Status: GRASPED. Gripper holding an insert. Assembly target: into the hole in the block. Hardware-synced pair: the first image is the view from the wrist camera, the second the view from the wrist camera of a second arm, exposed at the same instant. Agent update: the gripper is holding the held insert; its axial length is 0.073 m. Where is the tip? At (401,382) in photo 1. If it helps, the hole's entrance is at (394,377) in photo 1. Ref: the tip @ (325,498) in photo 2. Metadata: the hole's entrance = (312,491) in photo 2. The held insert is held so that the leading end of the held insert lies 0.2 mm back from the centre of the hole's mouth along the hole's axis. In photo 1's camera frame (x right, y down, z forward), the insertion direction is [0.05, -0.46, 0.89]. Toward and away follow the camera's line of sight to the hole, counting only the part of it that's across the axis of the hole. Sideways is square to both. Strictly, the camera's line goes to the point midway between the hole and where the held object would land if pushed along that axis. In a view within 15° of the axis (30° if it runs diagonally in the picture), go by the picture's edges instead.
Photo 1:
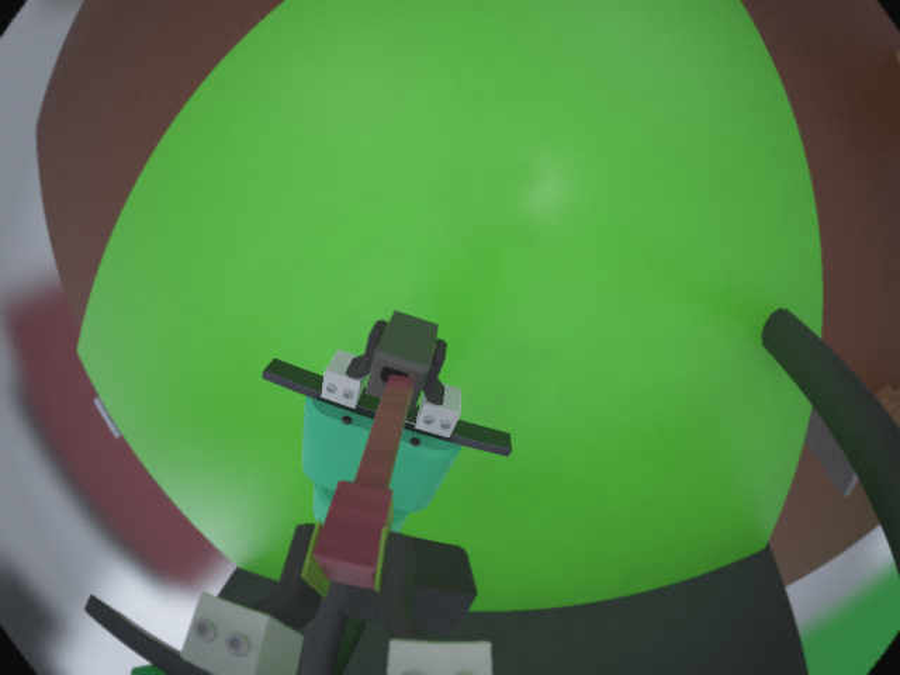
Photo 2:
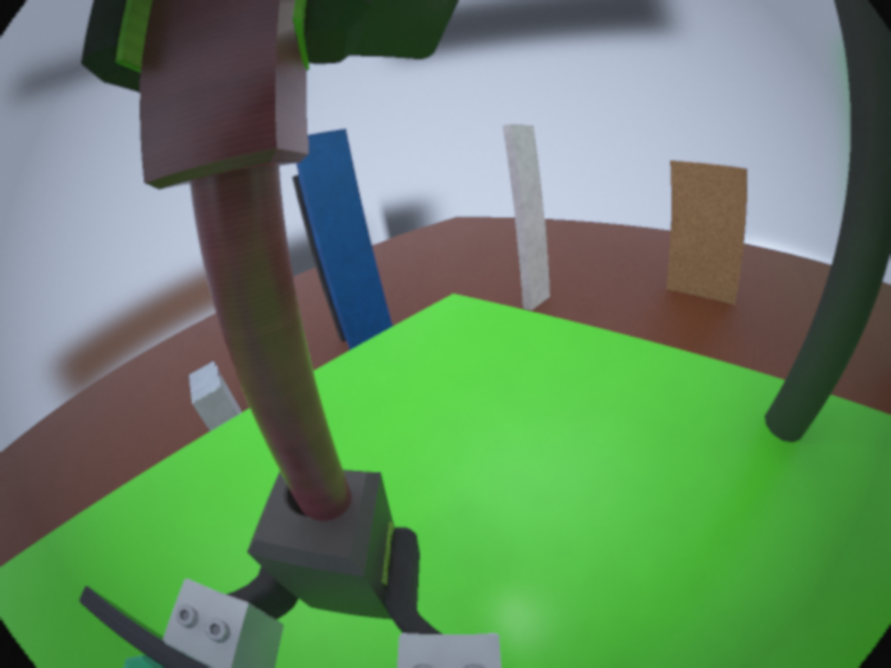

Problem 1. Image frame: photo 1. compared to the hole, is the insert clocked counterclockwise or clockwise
counterclockwise
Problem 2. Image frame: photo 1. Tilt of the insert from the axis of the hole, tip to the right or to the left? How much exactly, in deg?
0°
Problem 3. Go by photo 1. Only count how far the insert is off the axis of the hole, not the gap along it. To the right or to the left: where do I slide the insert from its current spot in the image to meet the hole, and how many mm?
To the left, 3 mm
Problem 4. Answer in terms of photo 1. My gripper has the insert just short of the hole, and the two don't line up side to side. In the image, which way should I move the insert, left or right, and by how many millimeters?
Left, 3 mm
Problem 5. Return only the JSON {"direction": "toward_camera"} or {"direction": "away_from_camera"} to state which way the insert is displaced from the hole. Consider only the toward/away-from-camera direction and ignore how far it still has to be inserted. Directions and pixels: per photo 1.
{"direction": "away_from_camera"}
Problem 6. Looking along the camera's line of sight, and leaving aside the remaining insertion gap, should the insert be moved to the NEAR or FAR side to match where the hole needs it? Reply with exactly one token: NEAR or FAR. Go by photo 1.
NEAR
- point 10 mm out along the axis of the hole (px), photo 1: (388,393)
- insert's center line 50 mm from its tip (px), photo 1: (368,495)
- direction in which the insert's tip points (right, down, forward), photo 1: [0.05, -0.46, 0.89]
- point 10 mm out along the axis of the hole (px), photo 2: (295,455)
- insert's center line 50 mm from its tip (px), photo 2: (235,179)
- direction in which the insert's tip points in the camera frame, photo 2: [0.00, 0.88, 0.47]
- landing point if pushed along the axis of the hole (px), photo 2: (325,498)
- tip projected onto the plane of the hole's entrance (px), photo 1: (401,381)
